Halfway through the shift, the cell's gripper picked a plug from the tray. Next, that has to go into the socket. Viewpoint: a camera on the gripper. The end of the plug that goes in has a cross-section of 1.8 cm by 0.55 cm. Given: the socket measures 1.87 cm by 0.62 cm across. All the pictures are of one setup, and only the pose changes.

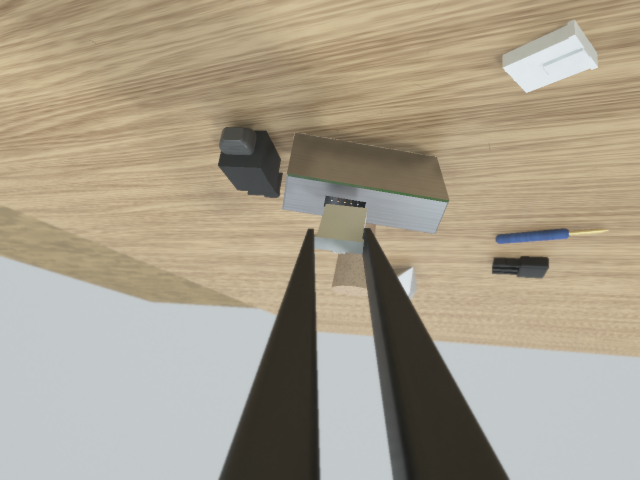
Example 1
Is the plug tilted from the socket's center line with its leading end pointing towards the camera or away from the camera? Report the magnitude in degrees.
away, 2 degrees
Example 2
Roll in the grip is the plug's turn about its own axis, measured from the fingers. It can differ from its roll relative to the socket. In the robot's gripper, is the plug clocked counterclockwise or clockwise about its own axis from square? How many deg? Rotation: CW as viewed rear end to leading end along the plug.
0 degrees
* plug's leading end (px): (346, 210)
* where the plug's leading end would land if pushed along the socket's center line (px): (346, 197)
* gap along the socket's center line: 10 mm

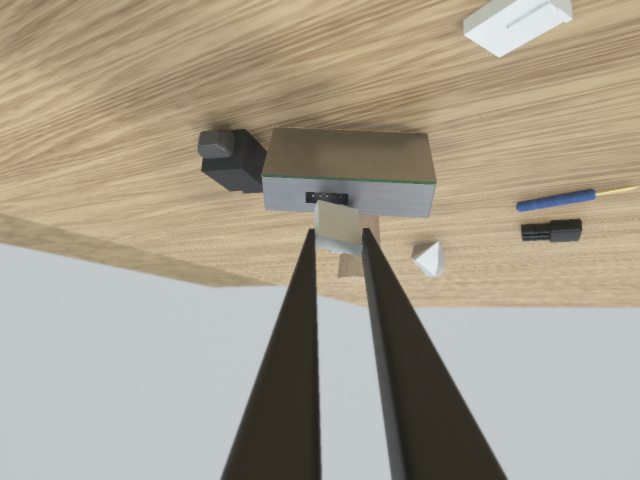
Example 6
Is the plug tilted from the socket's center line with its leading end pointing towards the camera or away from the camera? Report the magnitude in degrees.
away, 3 degrees
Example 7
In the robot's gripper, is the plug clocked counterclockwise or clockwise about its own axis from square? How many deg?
clockwise, 17 degrees
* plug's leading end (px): (335, 209)
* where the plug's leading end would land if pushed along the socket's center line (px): (336, 203)
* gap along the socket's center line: 4 mm

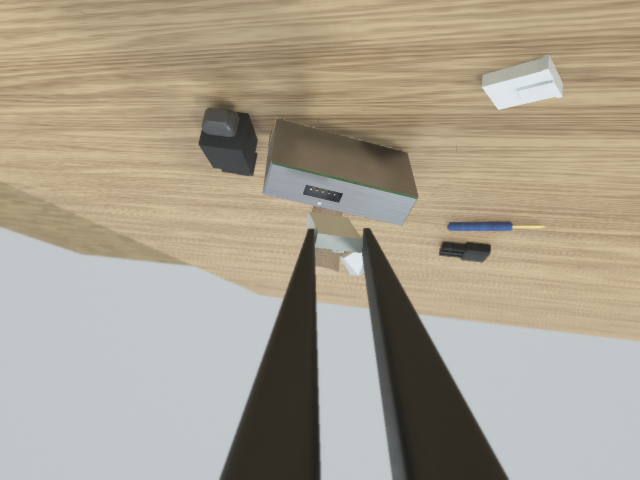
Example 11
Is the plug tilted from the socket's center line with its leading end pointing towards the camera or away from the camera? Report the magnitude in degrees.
away, 19 degrees
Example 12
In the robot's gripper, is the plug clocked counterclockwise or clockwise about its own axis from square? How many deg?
clockwise, 13 degrees
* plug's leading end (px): (326, 219)
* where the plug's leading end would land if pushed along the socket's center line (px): (325, 186)
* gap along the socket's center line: 24 mm

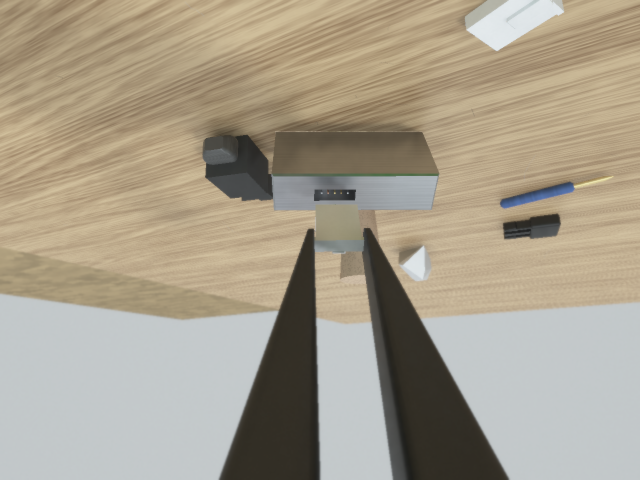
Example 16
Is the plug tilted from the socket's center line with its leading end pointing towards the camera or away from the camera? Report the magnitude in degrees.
0 degrees
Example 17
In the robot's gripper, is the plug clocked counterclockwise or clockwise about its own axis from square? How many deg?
0 degrees
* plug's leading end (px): (336, 209)
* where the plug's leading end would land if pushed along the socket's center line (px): (334, 195)
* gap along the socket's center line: 11 mm

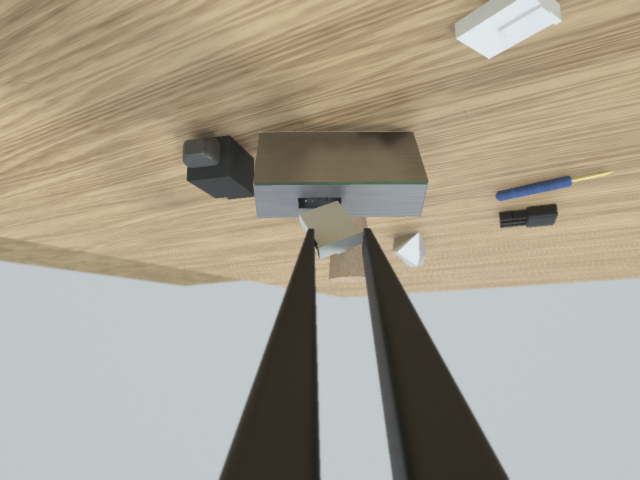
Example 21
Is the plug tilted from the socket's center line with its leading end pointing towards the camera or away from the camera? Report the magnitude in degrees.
away, 5 degrees
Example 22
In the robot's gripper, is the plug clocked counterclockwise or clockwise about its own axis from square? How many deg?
counterclockwise, 7 degrees
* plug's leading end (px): (318, 211)
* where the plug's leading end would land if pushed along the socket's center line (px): (318, 206)
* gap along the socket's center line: 3 mm

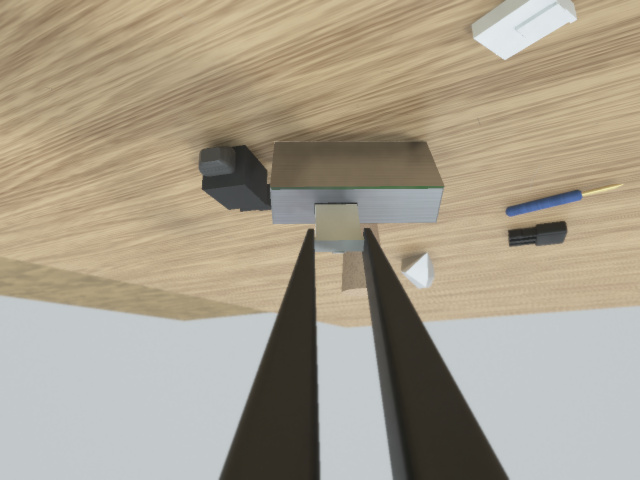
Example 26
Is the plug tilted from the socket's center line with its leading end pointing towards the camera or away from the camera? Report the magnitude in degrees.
0 degrees
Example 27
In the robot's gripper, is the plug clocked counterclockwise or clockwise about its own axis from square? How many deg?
0 degrees
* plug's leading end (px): (335, 209)
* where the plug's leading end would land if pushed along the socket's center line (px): (335, 208)
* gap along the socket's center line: 0 mm
